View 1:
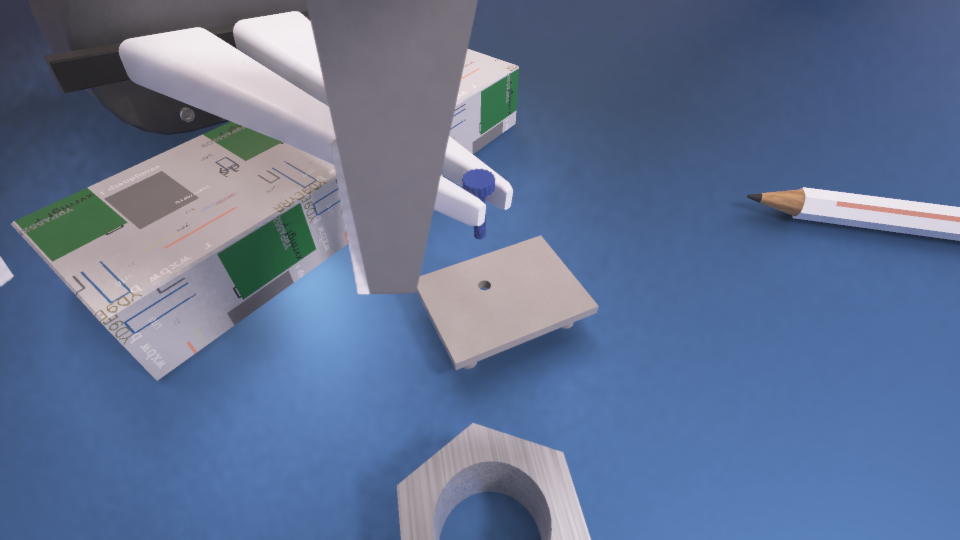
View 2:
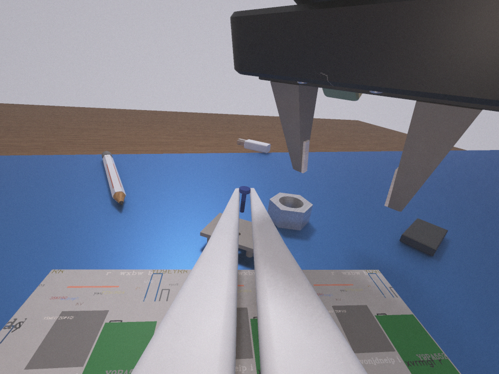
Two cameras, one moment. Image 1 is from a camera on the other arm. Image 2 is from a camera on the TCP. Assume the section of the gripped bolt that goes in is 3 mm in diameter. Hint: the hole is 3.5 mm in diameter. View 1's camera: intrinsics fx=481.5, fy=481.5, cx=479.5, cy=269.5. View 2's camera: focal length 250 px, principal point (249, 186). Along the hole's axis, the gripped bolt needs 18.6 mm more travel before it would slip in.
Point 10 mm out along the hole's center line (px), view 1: (484, 259)
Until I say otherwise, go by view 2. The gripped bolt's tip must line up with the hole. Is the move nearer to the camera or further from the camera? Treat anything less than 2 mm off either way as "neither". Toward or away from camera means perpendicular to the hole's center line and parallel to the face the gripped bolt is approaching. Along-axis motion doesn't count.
neither
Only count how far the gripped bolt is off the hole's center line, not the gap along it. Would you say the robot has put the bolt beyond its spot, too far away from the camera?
No
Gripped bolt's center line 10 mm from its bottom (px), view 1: (479, 203)
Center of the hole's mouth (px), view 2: (238, 233)
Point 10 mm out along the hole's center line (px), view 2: (239, 221)
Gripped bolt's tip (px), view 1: (479, 235)
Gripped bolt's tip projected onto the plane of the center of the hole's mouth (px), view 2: (239, 234)
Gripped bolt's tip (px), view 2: (241, 211)
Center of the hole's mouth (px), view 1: (484, 285)
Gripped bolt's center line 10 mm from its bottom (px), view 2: (243, 198)
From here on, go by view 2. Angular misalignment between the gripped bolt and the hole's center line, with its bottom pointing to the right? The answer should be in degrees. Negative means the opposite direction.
-1
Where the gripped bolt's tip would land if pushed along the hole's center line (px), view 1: (479, 285)
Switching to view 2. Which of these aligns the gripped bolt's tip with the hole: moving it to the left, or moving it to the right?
Left
